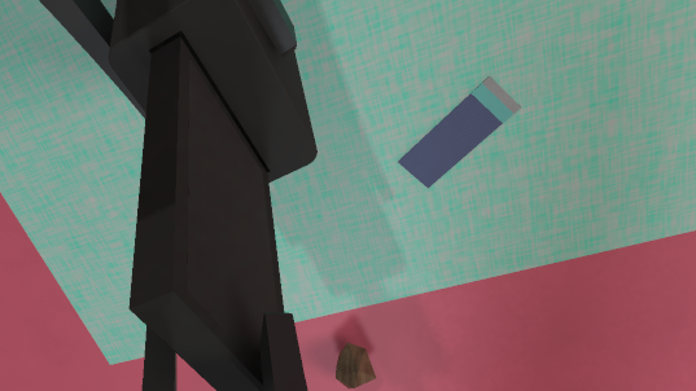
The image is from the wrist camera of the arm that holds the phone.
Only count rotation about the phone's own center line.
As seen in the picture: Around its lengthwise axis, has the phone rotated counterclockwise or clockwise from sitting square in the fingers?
Counterclockwise
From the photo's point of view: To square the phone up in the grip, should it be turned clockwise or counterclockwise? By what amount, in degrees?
Clockwise, 31 deg
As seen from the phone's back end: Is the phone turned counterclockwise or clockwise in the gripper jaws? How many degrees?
Counterclockwise, 31 deg
